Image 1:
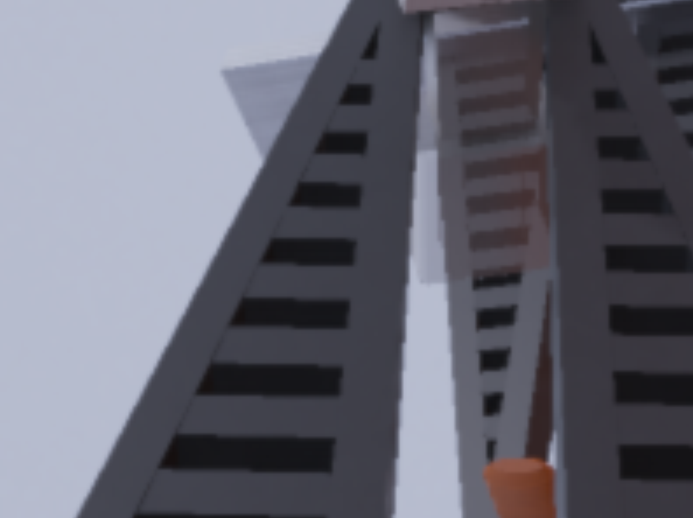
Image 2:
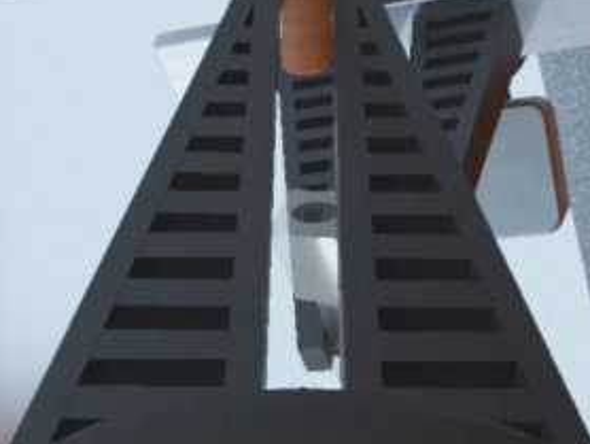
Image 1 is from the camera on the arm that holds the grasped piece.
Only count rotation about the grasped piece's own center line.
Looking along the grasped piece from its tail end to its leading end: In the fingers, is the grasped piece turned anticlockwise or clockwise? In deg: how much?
Anticlockwise, 13 degrees
